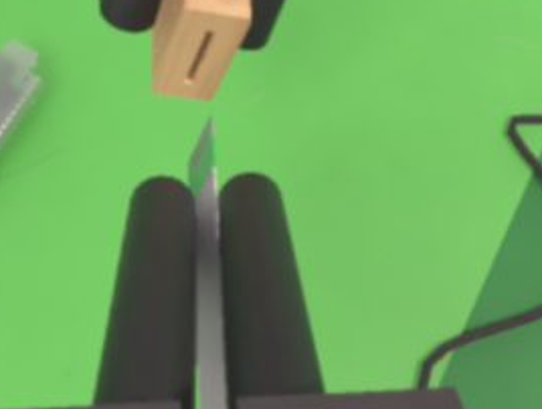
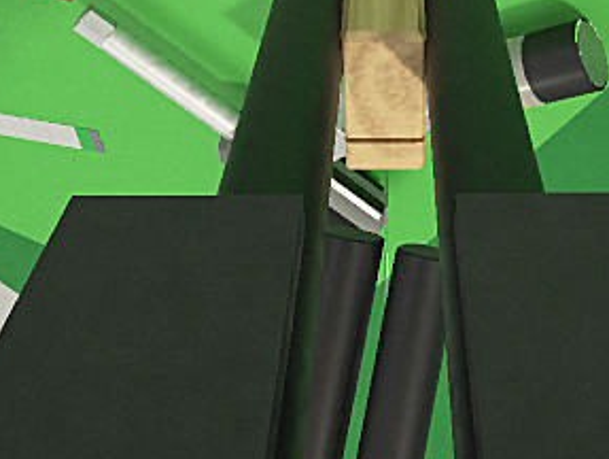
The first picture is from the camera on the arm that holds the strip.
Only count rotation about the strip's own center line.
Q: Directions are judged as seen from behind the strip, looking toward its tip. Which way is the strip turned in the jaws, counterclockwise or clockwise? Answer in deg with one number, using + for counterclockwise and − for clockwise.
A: -18
